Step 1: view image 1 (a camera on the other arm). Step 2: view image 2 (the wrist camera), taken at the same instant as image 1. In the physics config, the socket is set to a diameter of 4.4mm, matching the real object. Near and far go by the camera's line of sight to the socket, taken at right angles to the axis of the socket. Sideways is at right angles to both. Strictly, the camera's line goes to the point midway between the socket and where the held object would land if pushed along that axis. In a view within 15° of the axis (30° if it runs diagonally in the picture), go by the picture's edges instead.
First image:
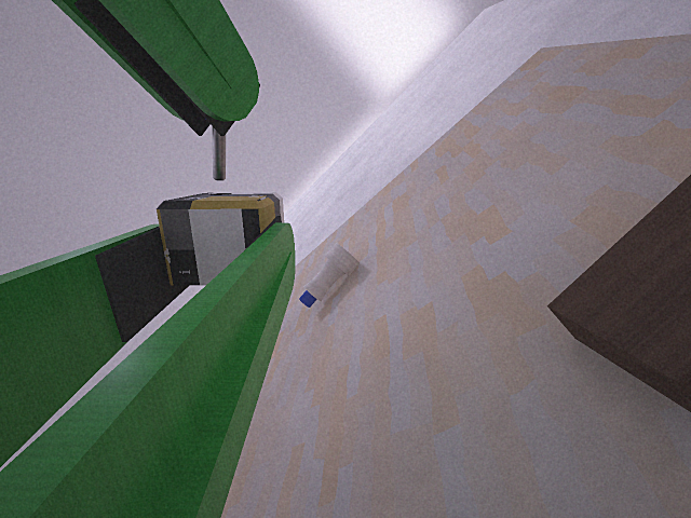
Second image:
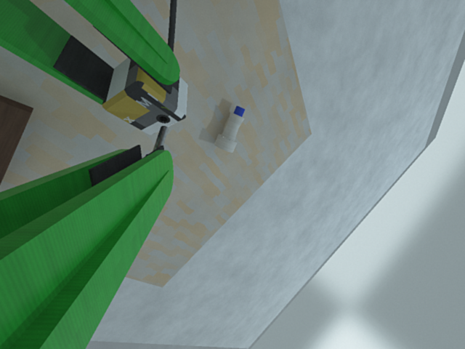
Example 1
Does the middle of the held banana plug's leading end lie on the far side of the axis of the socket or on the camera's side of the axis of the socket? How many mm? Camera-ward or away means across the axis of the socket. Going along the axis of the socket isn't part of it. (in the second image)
1 mm to the far side

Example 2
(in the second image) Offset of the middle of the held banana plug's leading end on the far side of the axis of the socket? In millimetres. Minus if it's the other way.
+1

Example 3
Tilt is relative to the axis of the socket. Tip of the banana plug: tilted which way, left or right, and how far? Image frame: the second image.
10.3° to the right

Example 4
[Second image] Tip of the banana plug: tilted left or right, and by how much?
Right by 10.3°
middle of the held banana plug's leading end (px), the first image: (219, 180)
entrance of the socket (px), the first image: (220, 194)
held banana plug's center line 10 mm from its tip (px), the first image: (219, 148)
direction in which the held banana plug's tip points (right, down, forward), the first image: [-0.15, 0.91, 0.38]
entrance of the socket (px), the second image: (163, 119)
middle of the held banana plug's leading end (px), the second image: (165, 127)
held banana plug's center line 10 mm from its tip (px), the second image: (159, 144)
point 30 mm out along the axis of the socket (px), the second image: (157, 172)
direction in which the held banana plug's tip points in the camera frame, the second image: [0.15, -0.91, 0.39]
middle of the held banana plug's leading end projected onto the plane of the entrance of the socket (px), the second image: (165, 120)
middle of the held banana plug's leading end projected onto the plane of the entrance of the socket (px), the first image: (221, 193)
